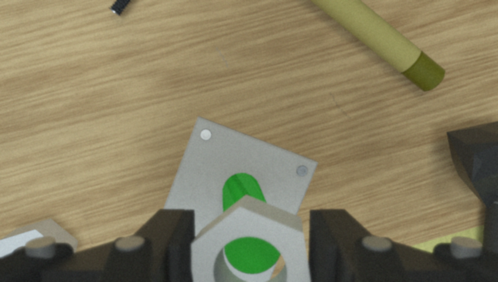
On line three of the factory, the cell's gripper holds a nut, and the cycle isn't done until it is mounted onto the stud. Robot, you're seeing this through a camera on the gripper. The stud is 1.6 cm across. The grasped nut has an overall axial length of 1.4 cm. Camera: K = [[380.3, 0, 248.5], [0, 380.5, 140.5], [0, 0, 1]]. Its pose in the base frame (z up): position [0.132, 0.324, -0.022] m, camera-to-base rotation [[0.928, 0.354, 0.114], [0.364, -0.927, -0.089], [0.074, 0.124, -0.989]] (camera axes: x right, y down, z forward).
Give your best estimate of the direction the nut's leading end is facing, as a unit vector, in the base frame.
[0.18, 0.00, -0.98]
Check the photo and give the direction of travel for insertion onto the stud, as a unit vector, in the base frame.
[0.00, 0.00, -1.00]
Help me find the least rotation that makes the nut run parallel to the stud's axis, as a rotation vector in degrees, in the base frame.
[0, 11, 0]
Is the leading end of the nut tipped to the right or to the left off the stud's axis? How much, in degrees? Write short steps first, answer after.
Leading end at [254, 251]
10 mm back along its center line: [251, 266]
If it were straight, that would be at [258, 269]
The difference has a component of 6.8 px to the left
At about 4.38 px/mm, that's 6.8 / 4.38 = 1.6 mm
Its back end leans asin(1.6 / 10) = 9° that way, so its leading end points to the right
So: 9 degrees right
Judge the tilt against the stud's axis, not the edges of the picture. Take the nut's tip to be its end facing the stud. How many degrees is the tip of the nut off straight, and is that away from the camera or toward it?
6°, away from the camera
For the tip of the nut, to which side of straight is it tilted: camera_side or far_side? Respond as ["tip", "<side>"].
["tip", "far_side"]
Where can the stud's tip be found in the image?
[253, 247]
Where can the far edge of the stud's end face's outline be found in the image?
[259, 272]
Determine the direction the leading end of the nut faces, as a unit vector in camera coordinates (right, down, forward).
[0.10, -0.06, 0.99]
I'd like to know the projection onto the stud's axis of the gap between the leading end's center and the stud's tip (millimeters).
2.8
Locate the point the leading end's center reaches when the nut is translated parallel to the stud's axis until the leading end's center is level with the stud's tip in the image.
[254, 247]
